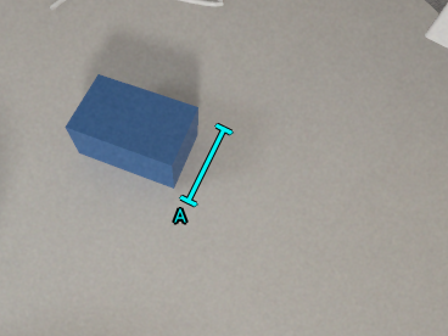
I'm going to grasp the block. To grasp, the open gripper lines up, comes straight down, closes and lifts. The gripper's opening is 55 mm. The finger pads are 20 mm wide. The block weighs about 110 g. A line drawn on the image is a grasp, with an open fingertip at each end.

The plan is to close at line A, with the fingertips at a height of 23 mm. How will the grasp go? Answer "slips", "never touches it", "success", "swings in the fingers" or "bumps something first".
never touches it
